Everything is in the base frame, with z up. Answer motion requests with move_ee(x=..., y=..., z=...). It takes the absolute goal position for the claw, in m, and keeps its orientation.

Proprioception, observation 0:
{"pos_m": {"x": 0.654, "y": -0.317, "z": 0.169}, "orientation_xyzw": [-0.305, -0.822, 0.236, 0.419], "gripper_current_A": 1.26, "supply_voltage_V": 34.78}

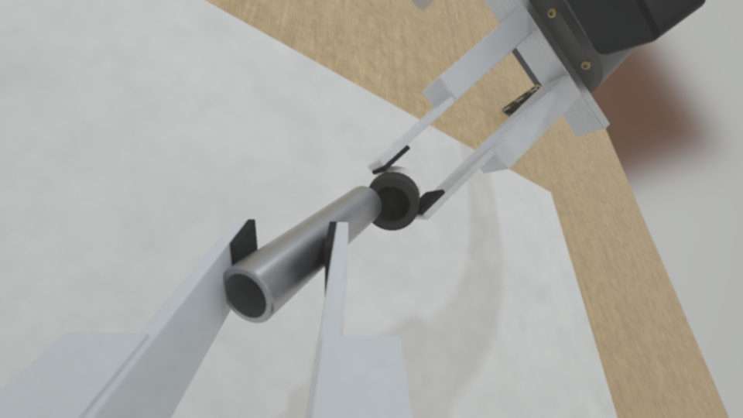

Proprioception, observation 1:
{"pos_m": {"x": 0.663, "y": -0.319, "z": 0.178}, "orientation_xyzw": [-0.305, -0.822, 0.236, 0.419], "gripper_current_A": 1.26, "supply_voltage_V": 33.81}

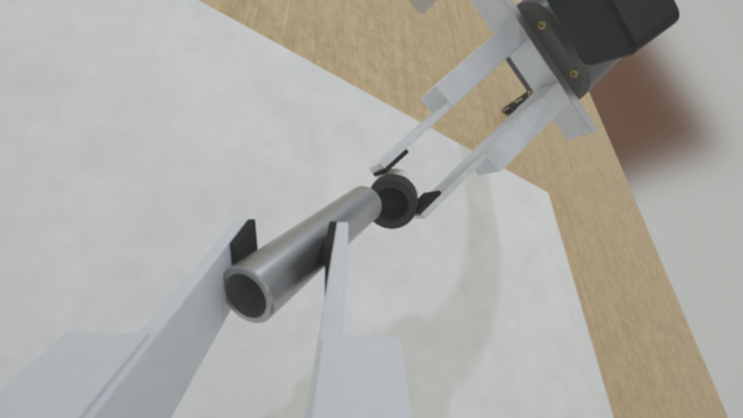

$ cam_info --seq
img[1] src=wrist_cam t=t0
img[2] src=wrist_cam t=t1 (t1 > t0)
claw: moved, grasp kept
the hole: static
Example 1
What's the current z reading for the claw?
0.178
